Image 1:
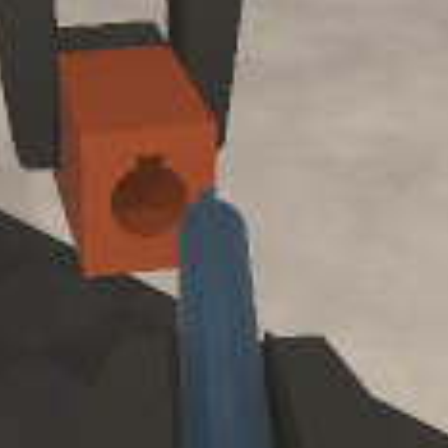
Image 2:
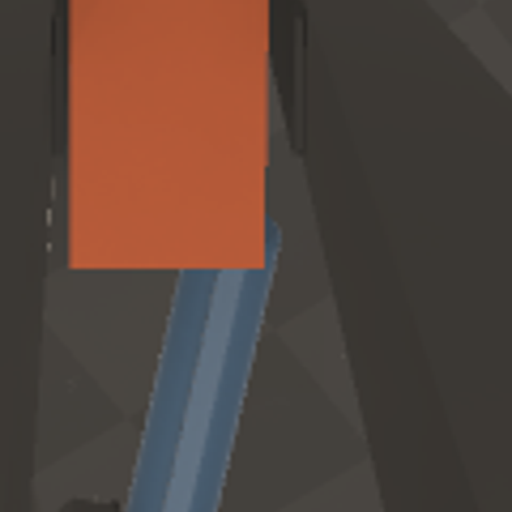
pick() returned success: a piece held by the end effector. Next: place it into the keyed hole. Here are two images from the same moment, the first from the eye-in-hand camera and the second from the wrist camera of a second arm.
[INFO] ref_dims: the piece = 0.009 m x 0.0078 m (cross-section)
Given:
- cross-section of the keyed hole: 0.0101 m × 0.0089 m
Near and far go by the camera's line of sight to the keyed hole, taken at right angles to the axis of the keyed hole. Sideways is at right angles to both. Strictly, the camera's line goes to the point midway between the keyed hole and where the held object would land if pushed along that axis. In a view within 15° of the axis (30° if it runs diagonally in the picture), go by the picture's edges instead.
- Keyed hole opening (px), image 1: [149, 201]
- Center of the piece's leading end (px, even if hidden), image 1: [211, 229]
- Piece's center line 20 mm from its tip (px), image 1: [217, 319]
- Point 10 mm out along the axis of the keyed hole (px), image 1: [167, 241]
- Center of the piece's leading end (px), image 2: [237, 221]
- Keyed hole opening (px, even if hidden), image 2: [163, 208]
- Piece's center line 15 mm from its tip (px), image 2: [202, 377]
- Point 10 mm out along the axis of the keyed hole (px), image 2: [162, 317]
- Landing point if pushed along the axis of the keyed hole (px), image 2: [238, 191]
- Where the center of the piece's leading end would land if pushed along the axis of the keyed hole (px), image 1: [205, 218]

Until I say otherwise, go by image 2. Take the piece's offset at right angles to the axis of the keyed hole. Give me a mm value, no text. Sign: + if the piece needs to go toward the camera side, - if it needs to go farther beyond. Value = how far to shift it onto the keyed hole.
3.1

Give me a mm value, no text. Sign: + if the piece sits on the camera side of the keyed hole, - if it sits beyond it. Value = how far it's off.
-3.1

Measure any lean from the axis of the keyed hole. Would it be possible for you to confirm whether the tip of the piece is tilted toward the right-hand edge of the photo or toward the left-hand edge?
It is tilted toward the right-hand edge.

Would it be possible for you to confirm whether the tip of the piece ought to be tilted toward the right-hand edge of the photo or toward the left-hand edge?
It ought to be tilted toward the left-hand edge.

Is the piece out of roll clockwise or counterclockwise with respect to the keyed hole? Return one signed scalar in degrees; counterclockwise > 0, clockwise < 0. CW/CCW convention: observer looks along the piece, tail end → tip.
7
